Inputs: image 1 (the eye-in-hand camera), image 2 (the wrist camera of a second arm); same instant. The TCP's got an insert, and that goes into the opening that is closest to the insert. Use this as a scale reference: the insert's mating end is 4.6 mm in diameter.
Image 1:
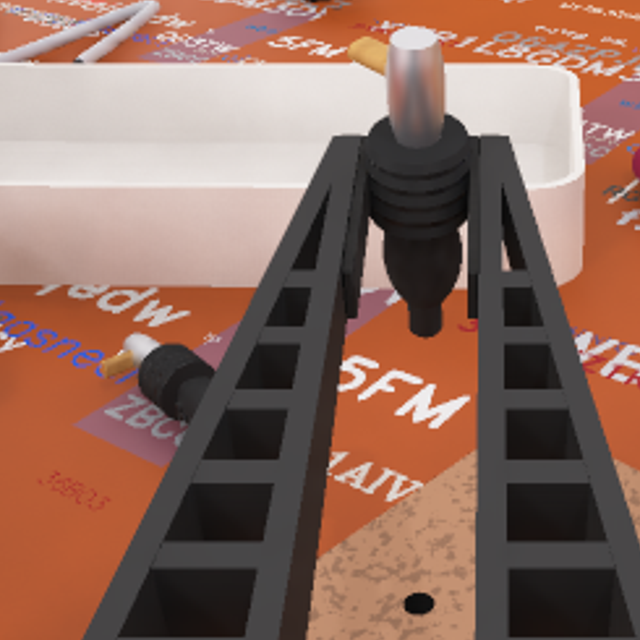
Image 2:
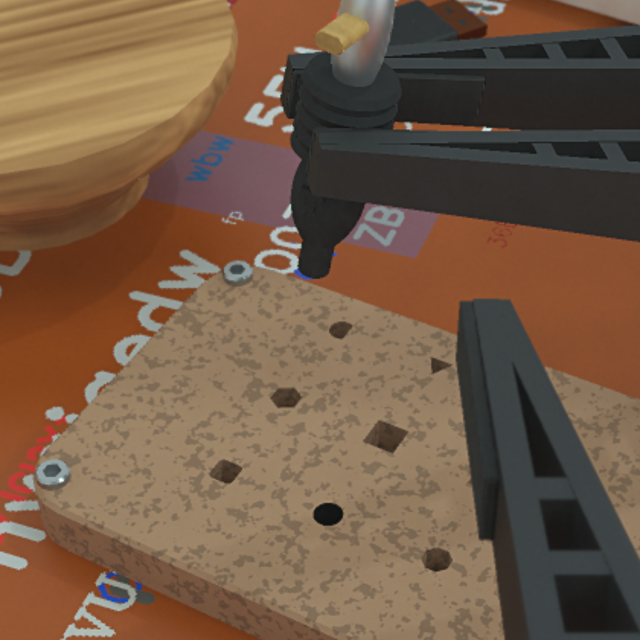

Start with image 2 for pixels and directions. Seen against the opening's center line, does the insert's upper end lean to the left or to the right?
Right
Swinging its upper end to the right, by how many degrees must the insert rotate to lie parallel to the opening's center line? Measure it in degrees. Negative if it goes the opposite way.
-11.6
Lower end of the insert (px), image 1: [425, 326]
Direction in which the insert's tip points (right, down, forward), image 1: [0.00, 0.80, 0.60]
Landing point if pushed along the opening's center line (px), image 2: [324, 501]
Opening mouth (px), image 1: [419, 603]
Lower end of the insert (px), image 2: [313, 269]
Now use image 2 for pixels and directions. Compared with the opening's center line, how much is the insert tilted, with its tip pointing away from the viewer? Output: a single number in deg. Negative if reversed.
-2.7
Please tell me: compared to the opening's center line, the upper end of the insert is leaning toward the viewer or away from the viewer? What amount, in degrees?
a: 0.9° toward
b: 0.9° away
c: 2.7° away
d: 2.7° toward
c
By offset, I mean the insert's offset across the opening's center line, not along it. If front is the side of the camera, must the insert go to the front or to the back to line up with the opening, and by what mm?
To the front, 3 mm.
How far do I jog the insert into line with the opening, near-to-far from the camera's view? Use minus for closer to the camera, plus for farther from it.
-3 mm
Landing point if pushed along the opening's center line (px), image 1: [436, 603]
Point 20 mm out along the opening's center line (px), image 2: [324, 428]
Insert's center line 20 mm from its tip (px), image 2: [337, 150]
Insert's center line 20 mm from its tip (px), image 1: [420, 210]
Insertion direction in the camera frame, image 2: [0.04, 0.71, 0.70]
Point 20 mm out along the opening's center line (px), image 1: [414, 499]
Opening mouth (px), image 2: [328, 514]
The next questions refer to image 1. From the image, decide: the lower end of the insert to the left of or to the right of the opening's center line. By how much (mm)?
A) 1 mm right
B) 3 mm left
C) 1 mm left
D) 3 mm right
D
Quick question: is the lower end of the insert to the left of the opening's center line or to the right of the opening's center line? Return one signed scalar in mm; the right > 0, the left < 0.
3
